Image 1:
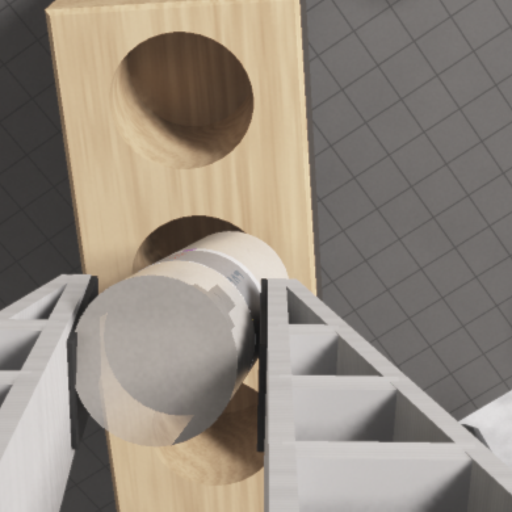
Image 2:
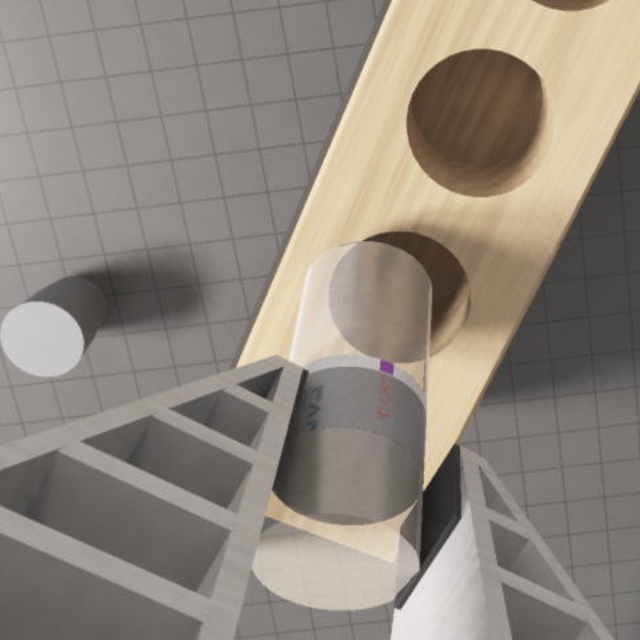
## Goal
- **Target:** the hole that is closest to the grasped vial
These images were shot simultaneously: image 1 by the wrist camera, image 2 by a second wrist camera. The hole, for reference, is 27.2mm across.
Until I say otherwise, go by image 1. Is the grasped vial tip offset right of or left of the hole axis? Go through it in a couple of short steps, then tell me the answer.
Tip at [231, 290], hole at [199, 277]
Gap along the axis ≈ 3.9 mm
Pushed straight in, it lands at [232, 281]
Its miss has a component of 33.3 px right
Scale that way ≈ 4.98 px/mm
Offset = 33.3 / 4.98 = 6.7 mm
=> right
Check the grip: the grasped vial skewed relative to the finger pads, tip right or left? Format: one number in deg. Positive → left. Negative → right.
-9
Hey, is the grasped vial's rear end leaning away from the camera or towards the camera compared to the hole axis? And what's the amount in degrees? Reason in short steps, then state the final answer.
Tip at [231, 290]
50 mm back along its center line: [168, 347]
If it were straight, that would be at [219, 452]
The difference has a component of 87.7 px towards the camera
At about 5.86 px/mm, that's 87.7 / 5.86 = 15.0 mm
Its rear end leans asin(15.0 / 50) = 17° that way, so its tip points away from the camera
=> 17° towards
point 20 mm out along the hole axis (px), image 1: [191, 329]
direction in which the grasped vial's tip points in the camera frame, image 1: [0.12, 0.01, 0.99]
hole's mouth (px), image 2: [399, 298]
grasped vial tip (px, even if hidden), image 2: [369, 287]
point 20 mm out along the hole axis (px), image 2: [394, 341]
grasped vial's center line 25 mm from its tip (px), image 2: [356, 386]
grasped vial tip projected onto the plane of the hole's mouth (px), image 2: [370, 279]
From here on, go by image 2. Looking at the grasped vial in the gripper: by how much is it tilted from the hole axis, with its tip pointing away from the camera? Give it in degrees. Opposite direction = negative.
-20
